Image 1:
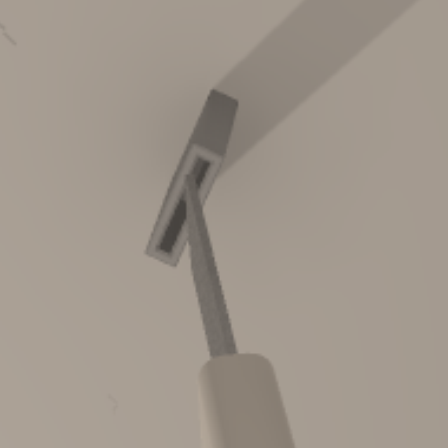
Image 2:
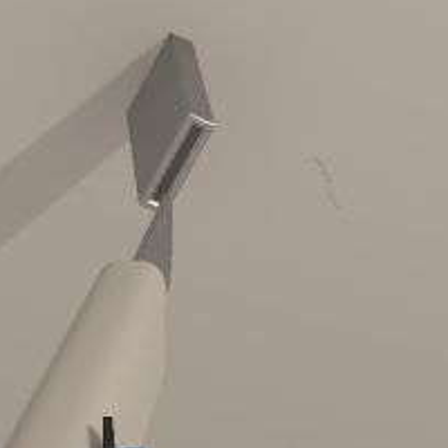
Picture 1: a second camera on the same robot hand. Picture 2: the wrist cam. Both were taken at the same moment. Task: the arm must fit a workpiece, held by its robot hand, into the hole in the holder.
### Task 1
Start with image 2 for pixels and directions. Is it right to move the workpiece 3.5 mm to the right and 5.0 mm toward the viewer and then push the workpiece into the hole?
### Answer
Not yet. Tilt the workpiece's back end 7° to the right and 14° away from the viewer, pivoting on its tip. Roll it 27° clockwise, as seen from its back end. Then make that move, and guide it straight in.
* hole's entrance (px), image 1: (183, 206)
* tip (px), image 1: (187, 202)
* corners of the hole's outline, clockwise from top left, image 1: (198, 157), (210, 163), (169, 254), (157, 249)
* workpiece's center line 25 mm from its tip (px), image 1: (203, 272)
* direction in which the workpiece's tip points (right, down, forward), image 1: [-0.16, -0.61, 0.77]
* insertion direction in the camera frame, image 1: [0.02, -0.44, 0.90]
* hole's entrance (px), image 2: (176, 165)
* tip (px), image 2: (170, 230)
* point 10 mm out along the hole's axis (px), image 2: (180, 185)
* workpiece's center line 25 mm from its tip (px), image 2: (158, 260)
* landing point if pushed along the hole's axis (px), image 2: (164, 190)
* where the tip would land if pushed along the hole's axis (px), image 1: (196, 176)
